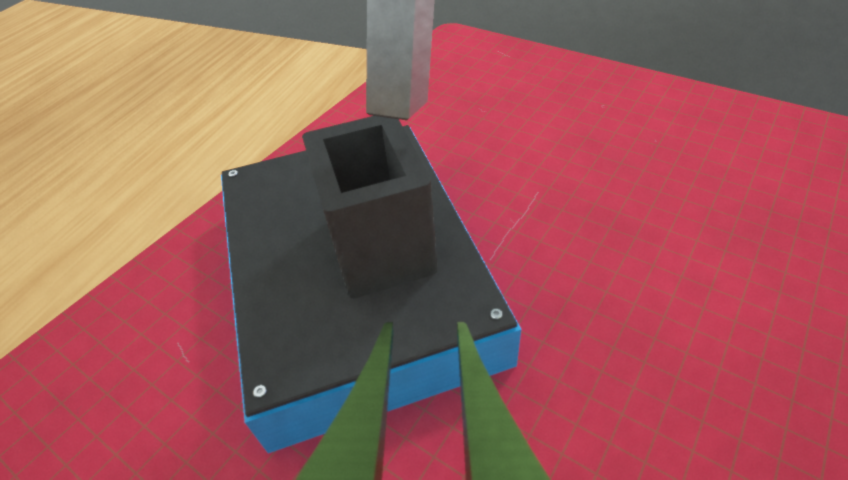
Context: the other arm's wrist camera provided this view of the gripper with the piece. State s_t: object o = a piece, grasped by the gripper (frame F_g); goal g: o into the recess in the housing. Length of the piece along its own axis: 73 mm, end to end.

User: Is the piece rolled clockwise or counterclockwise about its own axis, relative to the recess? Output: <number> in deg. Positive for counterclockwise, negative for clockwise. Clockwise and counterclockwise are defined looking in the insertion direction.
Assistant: -32.8

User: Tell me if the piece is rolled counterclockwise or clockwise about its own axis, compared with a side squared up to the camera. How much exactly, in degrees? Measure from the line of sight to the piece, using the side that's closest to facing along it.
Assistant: clockwise, 16.3°

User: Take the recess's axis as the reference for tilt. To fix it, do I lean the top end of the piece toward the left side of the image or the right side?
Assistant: Left side

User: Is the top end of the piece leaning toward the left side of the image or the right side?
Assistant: Right side

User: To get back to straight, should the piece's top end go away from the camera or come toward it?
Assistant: Toward

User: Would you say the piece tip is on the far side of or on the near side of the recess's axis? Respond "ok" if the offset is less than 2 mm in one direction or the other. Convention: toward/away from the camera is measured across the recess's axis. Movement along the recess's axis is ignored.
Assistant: ok
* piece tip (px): (398, 109)
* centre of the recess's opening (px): (362, 156)
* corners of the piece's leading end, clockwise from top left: (369, 115), (390, 100), (424, 104), (407, 120)
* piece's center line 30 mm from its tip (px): (402, 5)
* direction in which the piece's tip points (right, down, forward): [-0.07, 0.88, 0.47]
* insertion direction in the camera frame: [0.06, 0.68, 0.73]
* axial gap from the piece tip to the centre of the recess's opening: 15.5 mm
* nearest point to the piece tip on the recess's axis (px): (355, 117)
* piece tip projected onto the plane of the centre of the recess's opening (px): (403, 149)
